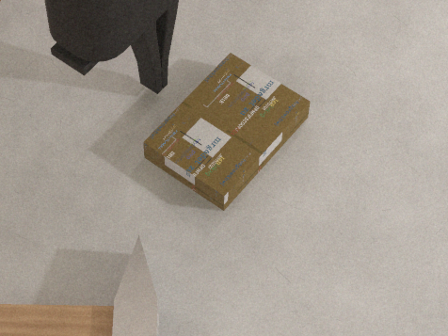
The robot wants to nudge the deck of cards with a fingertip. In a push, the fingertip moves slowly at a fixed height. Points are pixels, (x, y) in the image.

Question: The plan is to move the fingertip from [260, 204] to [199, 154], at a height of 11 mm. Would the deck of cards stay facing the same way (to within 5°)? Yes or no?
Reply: No
